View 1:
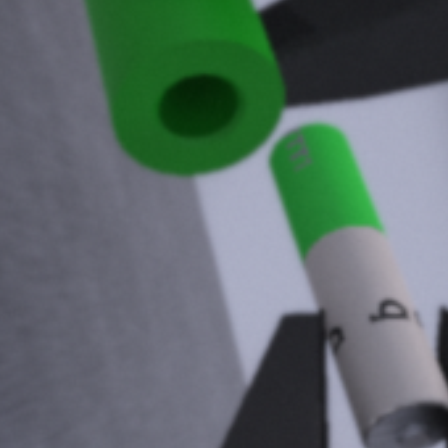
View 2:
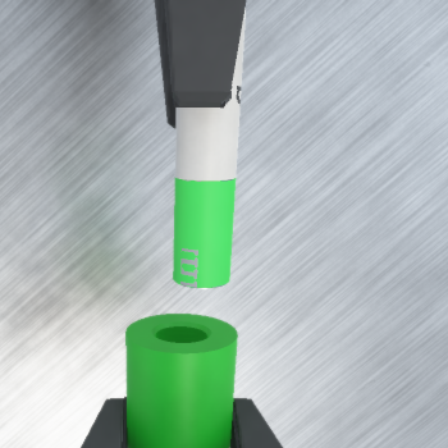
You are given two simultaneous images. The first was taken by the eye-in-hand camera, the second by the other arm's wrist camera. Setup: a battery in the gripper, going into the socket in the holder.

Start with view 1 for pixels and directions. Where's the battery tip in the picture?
(308, 152)

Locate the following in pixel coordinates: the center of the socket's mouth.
(199, 111)

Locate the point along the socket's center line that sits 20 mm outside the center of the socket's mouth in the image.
(230, 214)

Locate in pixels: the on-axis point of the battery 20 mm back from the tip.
(350, 266)

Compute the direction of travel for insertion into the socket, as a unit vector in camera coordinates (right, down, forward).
[-0.24, -0.73, 0.64]

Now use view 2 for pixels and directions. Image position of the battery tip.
(201, 281)

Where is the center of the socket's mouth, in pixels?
(181, 331)

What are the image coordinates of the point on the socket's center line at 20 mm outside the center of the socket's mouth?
(184, 237)

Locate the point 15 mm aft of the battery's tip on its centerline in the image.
(204, 198)

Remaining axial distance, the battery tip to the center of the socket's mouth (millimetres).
14 mm

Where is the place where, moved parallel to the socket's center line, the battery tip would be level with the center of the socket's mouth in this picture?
(198, 352)

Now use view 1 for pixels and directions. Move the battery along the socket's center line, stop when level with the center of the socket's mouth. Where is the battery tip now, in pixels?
(281, 81)

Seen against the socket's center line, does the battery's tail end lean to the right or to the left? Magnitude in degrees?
0°

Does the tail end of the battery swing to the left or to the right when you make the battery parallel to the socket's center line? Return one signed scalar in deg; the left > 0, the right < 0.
0
